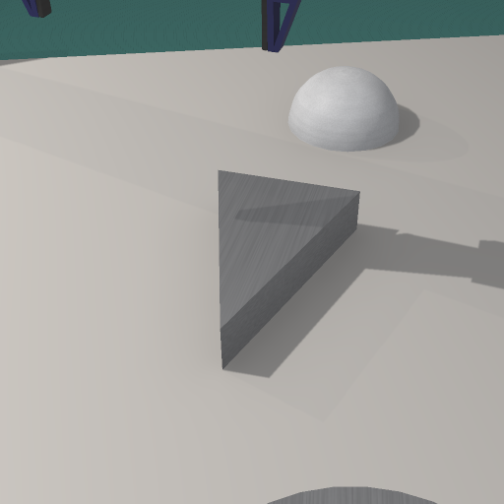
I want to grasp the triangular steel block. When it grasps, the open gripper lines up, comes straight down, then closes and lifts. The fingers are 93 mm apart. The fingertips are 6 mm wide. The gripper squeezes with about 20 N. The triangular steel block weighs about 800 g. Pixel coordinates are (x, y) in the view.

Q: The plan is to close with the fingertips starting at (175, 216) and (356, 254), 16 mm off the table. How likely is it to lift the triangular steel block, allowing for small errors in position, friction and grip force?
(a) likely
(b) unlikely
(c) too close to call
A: a
